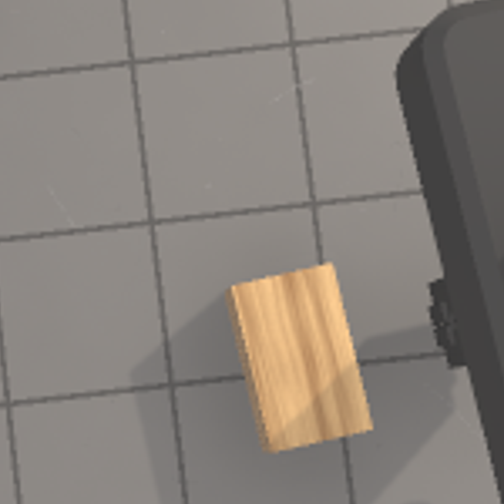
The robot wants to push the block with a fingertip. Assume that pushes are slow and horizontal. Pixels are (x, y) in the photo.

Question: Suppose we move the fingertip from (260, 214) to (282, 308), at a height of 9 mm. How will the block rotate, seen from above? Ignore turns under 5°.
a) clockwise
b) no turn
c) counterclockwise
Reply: b
